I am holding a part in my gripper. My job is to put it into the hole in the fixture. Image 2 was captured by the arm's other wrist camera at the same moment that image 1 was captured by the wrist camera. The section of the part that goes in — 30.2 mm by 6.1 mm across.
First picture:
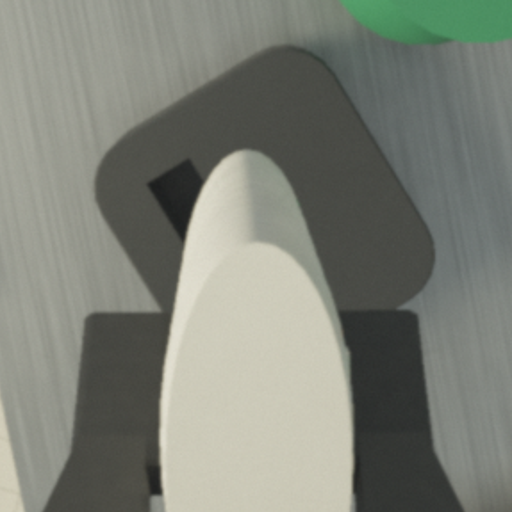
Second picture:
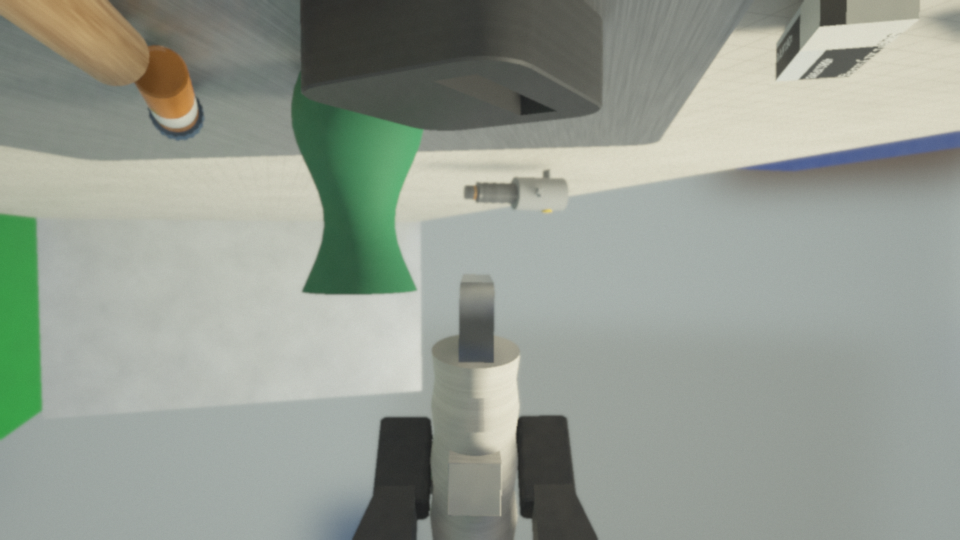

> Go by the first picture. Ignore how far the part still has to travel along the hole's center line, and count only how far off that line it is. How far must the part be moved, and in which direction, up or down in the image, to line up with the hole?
3.4 mm down

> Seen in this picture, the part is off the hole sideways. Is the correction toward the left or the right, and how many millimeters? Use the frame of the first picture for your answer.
Toward the left, 4.8 mm

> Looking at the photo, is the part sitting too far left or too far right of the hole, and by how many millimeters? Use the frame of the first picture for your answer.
Too far right, 4.8 mm

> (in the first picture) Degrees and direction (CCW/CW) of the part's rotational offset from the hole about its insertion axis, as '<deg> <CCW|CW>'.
31 CW
